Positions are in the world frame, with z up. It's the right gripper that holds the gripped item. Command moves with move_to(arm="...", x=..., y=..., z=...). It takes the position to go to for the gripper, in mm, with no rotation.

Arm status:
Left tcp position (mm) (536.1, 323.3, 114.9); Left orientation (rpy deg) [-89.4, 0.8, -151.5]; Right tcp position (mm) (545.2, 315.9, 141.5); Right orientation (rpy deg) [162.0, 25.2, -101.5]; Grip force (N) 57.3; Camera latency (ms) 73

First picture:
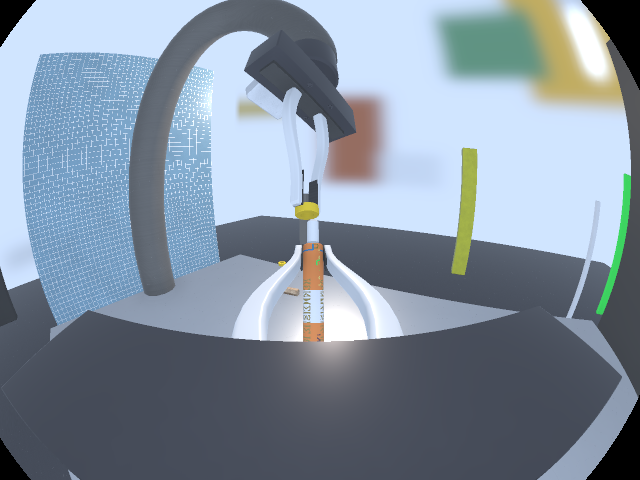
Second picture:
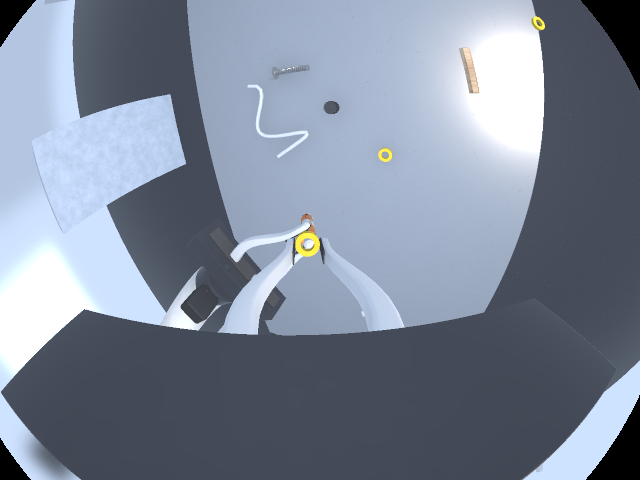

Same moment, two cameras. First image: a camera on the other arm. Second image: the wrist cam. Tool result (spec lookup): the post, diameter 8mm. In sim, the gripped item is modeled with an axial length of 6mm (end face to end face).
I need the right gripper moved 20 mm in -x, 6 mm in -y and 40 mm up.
move_to(arm="right", x=525.2, y=309.9, z=181.5)
